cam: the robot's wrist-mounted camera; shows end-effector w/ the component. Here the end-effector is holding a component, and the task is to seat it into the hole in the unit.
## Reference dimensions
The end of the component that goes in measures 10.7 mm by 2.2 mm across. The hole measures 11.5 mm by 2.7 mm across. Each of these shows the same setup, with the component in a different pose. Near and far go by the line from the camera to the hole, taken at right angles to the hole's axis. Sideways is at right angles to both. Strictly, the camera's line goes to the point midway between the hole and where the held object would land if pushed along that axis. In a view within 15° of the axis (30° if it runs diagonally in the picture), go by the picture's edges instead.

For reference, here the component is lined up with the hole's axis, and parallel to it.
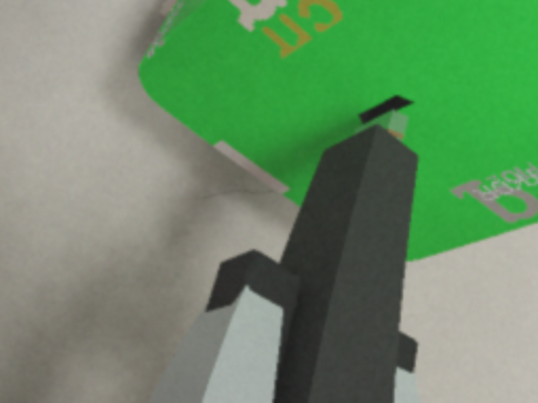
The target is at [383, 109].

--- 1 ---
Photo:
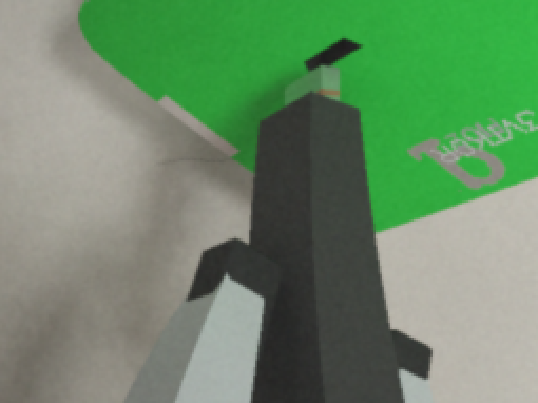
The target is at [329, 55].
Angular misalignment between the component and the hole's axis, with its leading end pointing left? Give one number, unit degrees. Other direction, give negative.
18
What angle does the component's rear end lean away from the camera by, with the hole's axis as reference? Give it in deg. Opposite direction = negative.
9
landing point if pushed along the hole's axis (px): [314, 65]

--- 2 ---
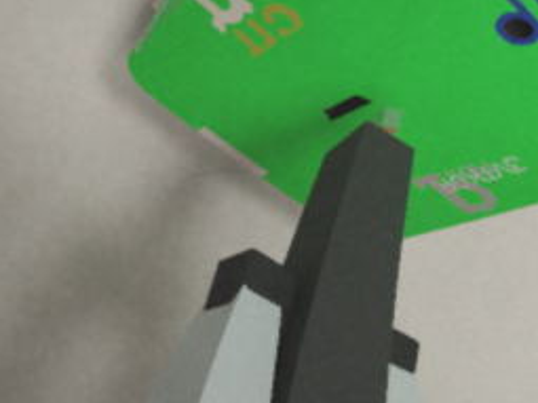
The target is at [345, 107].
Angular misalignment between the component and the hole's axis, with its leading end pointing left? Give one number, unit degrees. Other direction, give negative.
2
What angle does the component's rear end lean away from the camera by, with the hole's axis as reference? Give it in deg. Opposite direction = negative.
-3
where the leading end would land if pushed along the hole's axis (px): [388, 90]

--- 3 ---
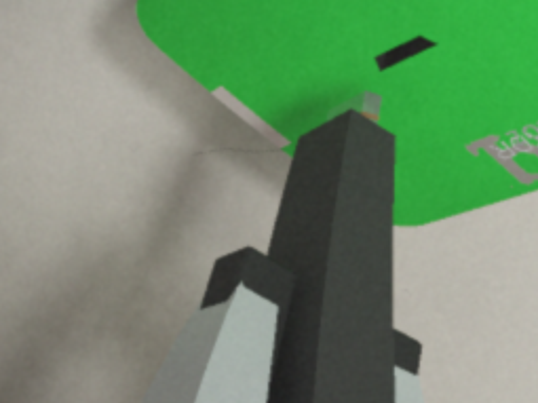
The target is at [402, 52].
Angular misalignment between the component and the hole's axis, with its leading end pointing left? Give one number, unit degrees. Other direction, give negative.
7
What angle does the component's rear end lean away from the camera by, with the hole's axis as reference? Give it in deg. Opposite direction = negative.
4
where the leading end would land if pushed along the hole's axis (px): [360, 80]

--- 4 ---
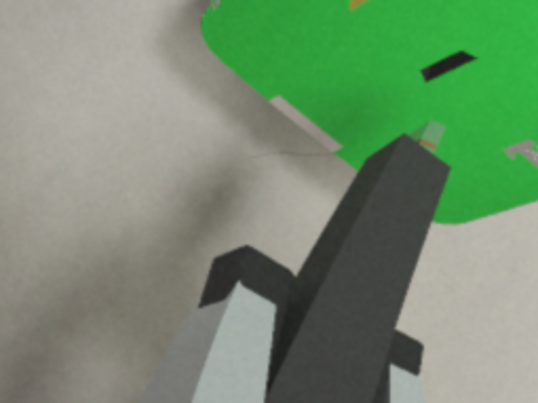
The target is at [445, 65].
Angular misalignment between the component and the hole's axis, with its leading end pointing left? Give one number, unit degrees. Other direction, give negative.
-9
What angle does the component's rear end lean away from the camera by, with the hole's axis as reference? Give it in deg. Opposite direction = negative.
4
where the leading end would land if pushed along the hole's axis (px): [441, 71]

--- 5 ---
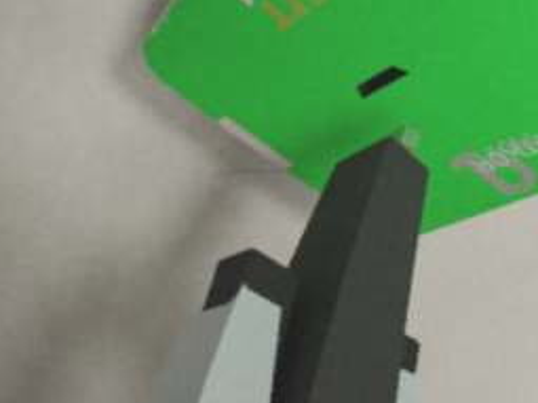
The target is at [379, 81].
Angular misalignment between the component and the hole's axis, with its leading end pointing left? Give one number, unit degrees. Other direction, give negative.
-3
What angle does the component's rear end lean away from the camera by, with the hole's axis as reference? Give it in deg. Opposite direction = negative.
-5
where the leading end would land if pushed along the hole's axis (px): [401, 101]

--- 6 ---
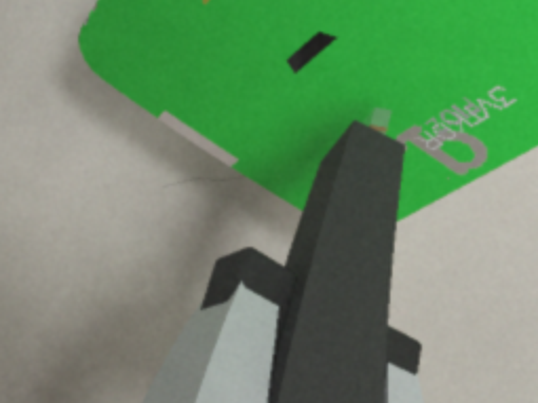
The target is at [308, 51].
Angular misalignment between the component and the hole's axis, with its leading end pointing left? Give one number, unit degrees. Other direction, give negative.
0
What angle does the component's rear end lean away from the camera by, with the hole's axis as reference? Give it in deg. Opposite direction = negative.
0
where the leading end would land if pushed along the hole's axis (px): [375, 102]

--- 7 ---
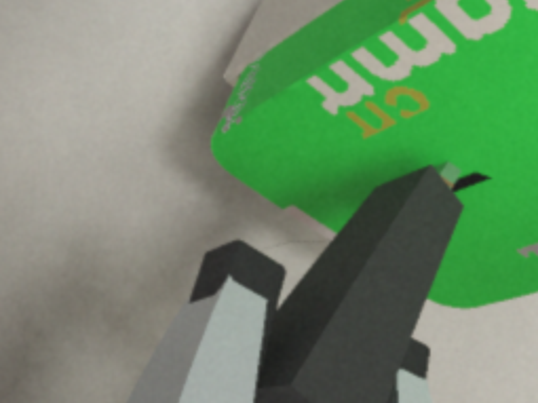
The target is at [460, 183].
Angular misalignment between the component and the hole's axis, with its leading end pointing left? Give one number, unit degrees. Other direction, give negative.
-14
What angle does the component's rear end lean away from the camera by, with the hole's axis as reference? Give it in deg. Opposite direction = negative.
-12
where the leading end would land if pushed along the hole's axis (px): [433, 171]
